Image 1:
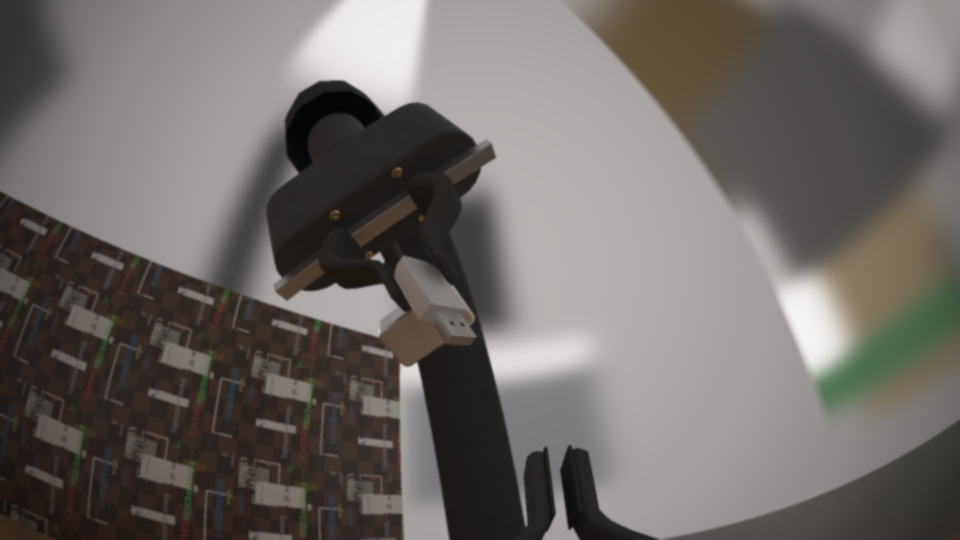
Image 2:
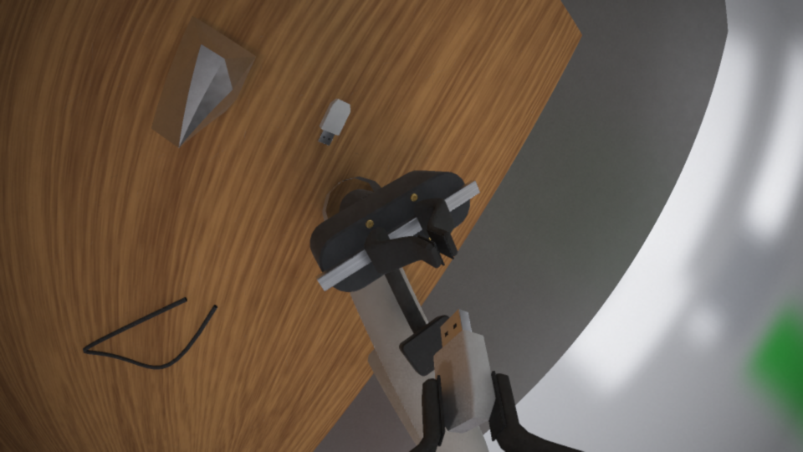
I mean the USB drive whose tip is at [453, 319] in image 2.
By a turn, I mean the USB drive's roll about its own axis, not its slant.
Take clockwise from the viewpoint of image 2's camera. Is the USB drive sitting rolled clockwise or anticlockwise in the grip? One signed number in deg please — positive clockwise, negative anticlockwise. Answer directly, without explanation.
30
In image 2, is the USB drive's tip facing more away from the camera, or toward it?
away
